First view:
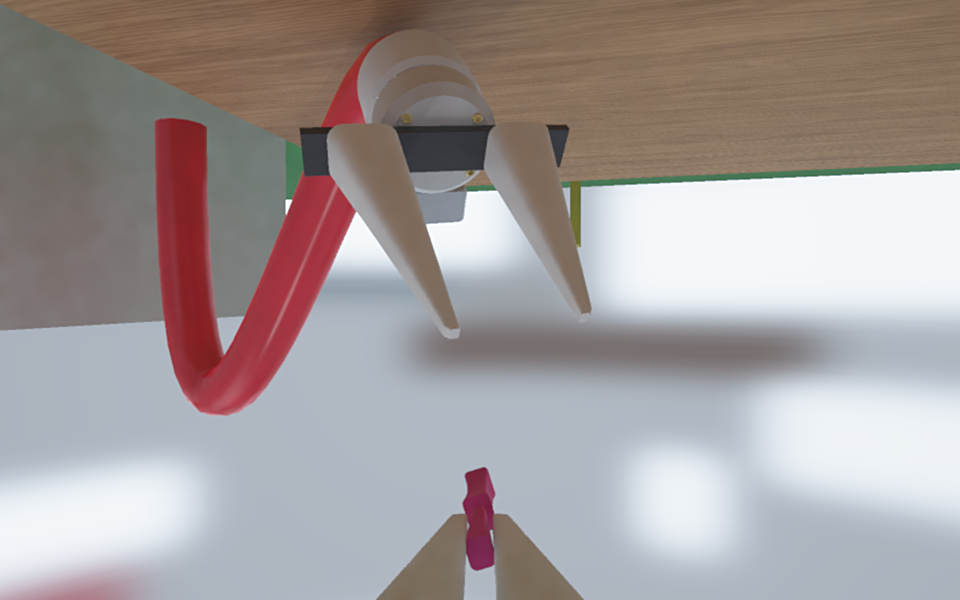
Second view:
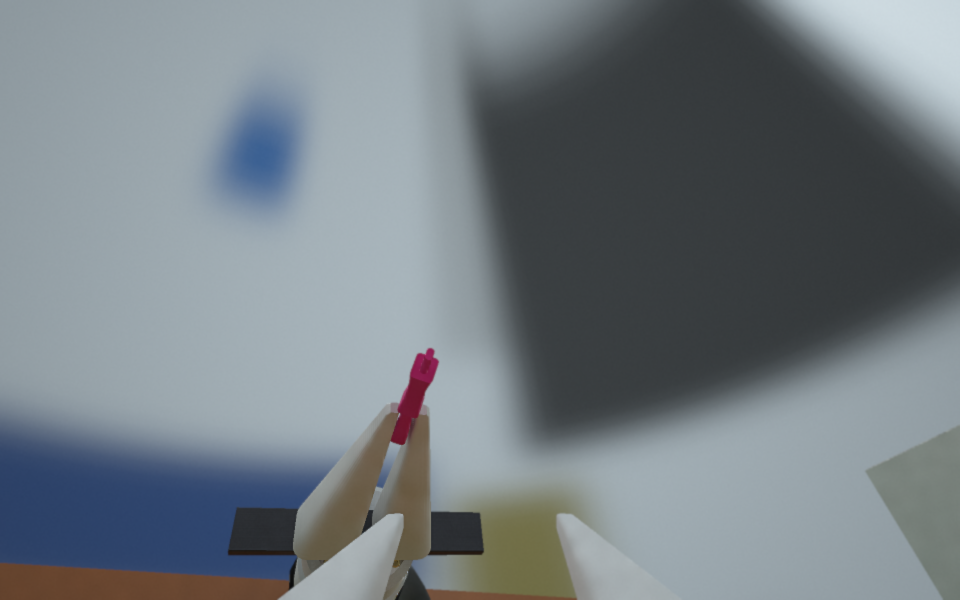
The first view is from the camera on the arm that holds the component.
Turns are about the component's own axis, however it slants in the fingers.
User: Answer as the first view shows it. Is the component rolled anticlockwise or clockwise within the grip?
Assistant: anticlockwise
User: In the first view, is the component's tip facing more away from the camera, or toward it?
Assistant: away
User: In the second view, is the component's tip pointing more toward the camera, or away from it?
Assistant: toward
